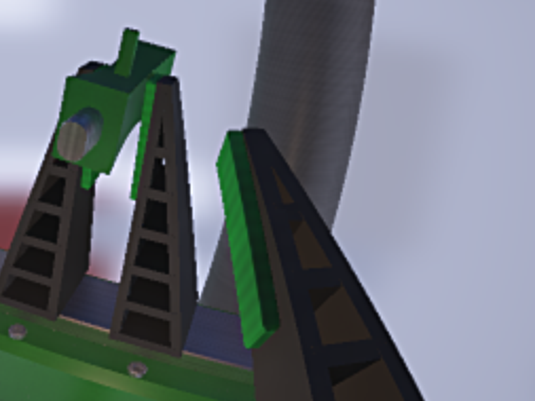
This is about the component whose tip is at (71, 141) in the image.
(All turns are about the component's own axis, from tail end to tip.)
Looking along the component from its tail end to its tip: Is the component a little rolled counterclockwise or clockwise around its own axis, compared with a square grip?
counterclockwise
